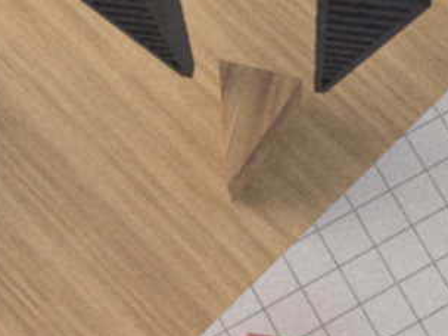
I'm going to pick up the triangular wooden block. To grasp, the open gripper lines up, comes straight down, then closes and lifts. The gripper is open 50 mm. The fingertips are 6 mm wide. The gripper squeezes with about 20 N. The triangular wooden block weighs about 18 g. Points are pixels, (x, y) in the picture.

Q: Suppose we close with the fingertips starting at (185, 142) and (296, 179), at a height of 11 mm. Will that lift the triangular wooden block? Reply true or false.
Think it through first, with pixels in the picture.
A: Way in: clear.
The fingers overlap it by 22 mm from their tips.
Width at the pads: 14 mm
Once gripped, the pads press on it about 20° from head-on.
Weight: about 18 g
Center of mass: (251, 119), 17 mm horizontally from the middle of where it's gripped
The pads can hold that.
Answer: true
